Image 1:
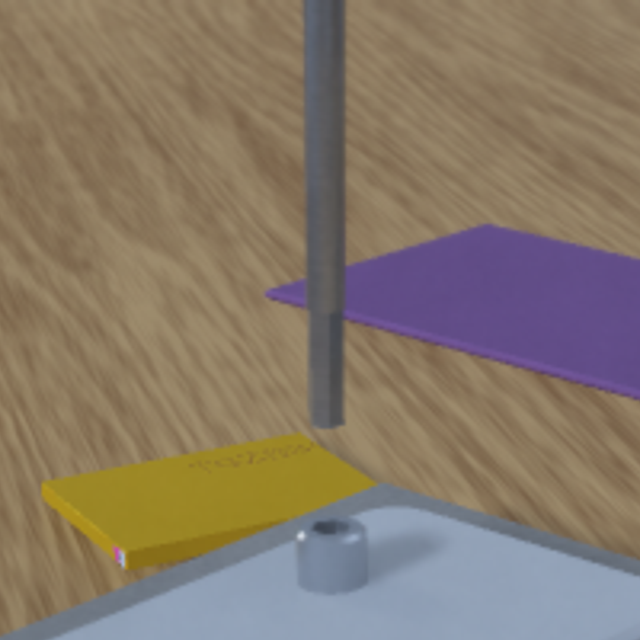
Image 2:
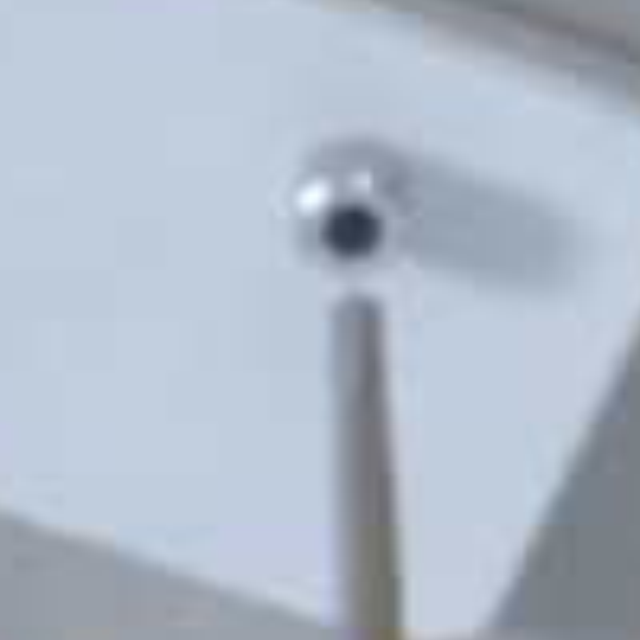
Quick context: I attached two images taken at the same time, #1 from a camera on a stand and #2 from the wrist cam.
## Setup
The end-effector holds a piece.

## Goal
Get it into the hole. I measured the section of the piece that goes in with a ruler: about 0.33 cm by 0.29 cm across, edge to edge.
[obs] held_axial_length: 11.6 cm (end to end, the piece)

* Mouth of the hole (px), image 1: (330, 527)
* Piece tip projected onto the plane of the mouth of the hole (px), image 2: (353, 230)
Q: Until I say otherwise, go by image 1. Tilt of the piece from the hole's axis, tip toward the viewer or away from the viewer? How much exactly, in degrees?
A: 0 degrees
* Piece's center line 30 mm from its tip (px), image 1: (324, 56)
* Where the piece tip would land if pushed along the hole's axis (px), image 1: (330, 527)
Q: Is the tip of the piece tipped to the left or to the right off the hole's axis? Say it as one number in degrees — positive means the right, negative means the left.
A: -2
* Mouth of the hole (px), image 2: (352, 231)
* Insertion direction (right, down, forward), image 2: [-0.04, -0.65, 0.76]
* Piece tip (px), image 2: (355, 315)
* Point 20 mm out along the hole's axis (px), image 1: (322, 298)
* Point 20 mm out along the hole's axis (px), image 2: (358, 422)
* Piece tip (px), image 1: (326, 423)
